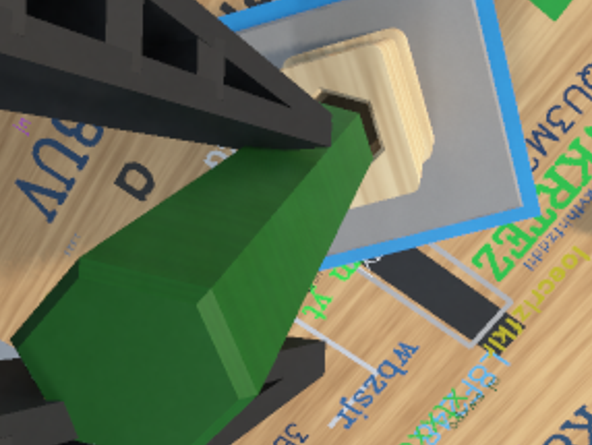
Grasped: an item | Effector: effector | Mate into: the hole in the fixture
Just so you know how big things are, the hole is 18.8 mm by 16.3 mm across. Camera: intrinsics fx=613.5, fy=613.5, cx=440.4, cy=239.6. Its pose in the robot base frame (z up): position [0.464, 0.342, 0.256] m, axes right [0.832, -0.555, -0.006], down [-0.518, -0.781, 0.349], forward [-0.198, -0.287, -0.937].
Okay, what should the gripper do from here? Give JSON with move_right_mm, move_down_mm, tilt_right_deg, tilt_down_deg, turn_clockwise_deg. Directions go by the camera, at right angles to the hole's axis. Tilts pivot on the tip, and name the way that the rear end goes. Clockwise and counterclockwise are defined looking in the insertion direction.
{"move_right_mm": 0.1, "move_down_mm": -0.1, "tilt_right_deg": 0, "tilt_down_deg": 0, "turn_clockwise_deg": 0}
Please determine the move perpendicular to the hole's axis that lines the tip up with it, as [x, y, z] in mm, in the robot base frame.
[0.1, 0.0, 0.0]
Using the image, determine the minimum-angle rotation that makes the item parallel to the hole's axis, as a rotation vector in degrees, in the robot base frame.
[0, 0, 0]
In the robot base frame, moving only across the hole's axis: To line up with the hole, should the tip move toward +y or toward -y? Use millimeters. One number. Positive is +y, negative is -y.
0.0
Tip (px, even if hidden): (328, 145)
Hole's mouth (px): (336, 137)
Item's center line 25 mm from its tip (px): (299, 178)
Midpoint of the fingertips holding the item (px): (289, 242)
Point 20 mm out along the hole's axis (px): (317, 159)
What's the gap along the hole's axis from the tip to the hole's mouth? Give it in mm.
Unclear from nearly end-on: about 0 to 14 mm. A look from the side would help.
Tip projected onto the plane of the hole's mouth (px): (335, 137)
